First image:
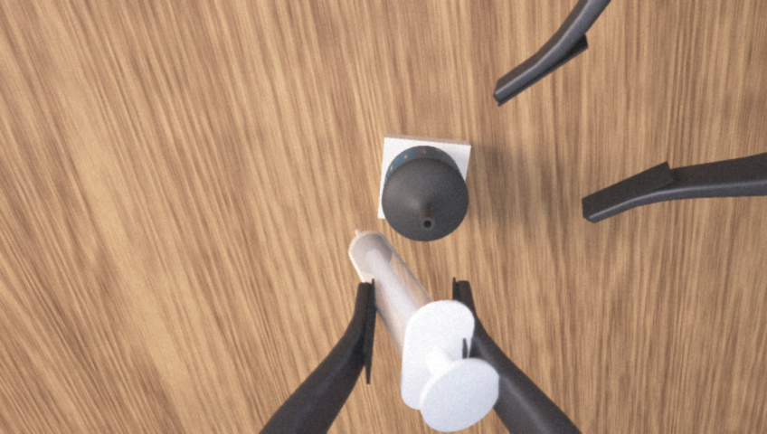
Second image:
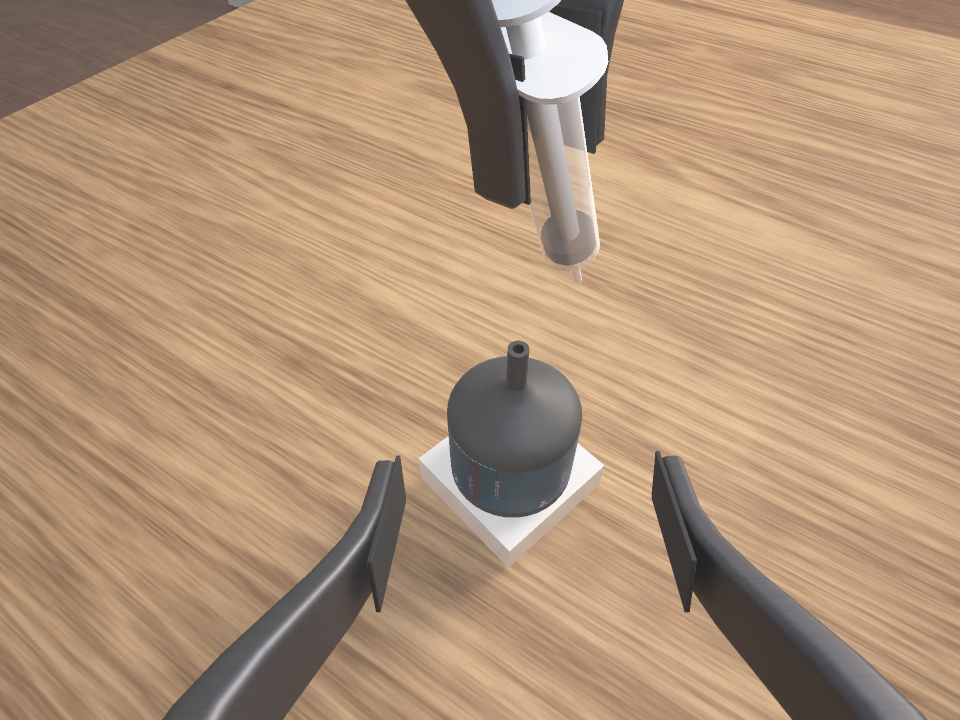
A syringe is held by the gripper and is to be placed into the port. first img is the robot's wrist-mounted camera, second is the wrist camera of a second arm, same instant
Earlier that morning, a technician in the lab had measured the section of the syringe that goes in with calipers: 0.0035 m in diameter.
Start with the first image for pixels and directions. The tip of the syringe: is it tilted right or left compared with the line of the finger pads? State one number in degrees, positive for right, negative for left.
-20.0
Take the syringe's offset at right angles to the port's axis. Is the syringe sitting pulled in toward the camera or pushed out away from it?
Pushed out away from the camera, 4.7 mm.
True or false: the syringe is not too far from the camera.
False
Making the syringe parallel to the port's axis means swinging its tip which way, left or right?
Right
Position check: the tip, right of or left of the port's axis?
Left
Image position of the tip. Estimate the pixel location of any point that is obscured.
[357, 231]
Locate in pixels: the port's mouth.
[427, 224]
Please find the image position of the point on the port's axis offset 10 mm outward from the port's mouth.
[428, 232]
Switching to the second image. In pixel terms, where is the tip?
[577, 279]
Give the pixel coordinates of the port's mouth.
[518, 348]
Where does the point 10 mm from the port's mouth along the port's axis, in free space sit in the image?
[519, 327]
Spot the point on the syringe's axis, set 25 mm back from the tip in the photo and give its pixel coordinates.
[568, 236]
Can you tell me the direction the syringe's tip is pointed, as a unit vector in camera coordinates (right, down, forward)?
[0.24, 0.41, 0.88]
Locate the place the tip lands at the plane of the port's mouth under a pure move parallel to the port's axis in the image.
[575, 291]
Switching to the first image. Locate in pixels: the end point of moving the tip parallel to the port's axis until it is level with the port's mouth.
[359, 227]
